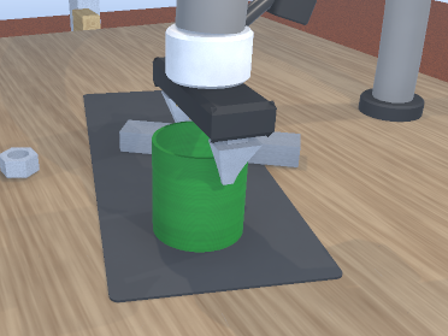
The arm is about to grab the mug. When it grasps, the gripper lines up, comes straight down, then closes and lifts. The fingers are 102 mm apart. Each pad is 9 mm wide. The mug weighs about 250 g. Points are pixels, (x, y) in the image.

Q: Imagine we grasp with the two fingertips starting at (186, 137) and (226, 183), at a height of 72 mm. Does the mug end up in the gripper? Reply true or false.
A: true
